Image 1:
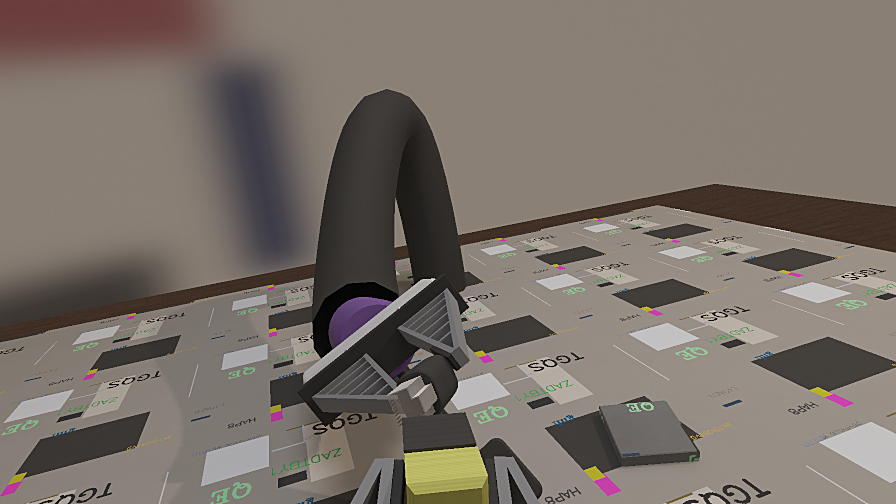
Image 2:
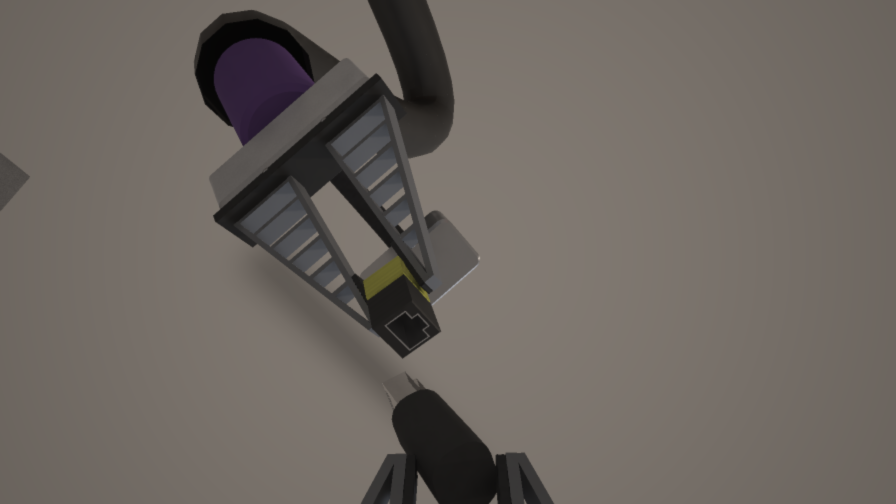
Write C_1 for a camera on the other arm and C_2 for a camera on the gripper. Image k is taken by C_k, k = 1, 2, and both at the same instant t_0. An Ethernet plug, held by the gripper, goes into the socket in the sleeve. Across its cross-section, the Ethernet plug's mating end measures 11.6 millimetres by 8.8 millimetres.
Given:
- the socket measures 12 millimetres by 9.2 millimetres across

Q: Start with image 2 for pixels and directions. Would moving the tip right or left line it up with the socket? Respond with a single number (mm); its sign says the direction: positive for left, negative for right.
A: -6

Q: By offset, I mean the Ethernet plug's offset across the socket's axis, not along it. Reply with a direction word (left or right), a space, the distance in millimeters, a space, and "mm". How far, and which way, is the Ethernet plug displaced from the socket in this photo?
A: left 6 mm

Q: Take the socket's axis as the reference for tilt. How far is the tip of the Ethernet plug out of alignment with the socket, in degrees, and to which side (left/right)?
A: 13 degrees, left

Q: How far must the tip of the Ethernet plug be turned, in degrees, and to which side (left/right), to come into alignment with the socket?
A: 13 degrees, right

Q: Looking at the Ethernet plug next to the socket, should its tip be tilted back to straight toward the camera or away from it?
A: Its tip should be tilted back toward the camera.

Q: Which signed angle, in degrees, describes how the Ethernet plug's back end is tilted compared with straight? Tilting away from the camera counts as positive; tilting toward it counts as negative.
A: -15°

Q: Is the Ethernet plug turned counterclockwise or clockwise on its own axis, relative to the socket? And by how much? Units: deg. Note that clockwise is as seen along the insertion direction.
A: 21° clockwise

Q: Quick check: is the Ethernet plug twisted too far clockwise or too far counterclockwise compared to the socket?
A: clockwise

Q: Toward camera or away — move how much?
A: 2 mm toward the camera.

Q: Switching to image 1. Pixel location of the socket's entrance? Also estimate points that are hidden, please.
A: (435, 445)

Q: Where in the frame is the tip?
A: (404, 411)

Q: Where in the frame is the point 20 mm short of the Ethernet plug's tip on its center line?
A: (422, 392)

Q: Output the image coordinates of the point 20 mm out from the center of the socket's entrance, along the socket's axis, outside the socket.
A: (428, 410)

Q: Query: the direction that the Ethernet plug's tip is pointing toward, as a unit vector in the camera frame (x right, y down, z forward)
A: [-0.21, 0.00, -0.98]

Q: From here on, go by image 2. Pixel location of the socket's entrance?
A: (407, 331)

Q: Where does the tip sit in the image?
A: (400, 395)

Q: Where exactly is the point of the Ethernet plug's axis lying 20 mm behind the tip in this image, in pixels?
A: (427, 430)

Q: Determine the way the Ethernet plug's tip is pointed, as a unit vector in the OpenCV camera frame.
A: [-0.40, -0.17, 0.90]

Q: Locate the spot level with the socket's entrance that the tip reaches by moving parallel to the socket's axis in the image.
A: (388, 341)

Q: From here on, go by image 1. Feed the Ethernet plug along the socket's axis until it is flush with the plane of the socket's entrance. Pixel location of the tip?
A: (407, 452)
